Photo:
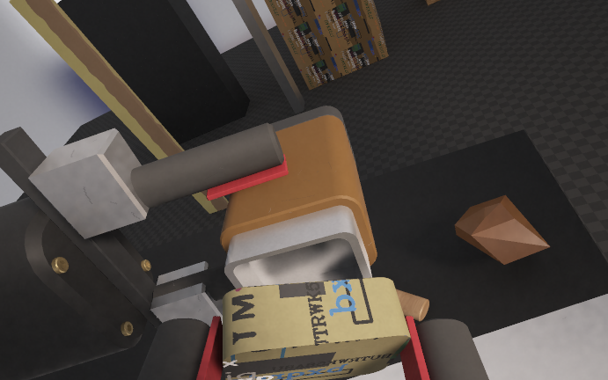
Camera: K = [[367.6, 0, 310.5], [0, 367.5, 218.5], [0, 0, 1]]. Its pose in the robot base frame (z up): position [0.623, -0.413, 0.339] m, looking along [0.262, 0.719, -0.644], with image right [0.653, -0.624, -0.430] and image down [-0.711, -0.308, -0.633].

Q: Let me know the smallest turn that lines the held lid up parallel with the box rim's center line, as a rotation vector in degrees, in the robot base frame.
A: [-11, 9, 0]

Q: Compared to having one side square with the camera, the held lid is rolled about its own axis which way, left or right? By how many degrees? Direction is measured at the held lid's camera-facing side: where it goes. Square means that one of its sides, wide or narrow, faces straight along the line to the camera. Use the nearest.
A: 10.6° right

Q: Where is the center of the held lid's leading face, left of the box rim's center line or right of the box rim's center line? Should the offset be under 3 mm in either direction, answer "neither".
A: neither

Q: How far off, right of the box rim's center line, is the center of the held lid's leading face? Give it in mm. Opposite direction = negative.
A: 1.3

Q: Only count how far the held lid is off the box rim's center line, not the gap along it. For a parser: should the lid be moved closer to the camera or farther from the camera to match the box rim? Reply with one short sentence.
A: It should be moved farther from the camera.

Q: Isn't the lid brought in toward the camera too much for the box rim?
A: Yes

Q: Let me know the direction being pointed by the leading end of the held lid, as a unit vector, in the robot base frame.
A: [0.62, 0.76, 0.18]

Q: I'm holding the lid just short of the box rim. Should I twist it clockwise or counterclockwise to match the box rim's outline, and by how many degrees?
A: Counterclockwise, 25.3 degrees.

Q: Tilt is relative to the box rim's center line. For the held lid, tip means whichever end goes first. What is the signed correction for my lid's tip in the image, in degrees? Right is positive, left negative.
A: 6.8°

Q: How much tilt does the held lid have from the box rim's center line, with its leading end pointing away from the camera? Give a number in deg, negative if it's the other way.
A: -13.2

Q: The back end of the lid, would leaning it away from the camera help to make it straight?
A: No

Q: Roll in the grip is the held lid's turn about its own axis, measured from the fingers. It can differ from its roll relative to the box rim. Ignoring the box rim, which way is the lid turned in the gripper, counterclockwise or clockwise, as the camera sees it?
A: It's turned clockwise in the gripper.

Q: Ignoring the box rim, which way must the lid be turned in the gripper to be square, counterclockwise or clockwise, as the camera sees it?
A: It must be turned counterclockwise in the gripper.
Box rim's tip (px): [300, 278]
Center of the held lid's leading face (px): [306, 308]
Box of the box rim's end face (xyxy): [218, 228, 376, 318]
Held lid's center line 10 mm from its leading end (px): [312, 348]
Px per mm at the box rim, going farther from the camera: 2.4
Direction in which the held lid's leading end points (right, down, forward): [-0.15, -0.79, 0.60]

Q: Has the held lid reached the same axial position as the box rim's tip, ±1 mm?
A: No
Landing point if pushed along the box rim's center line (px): [305, 274]
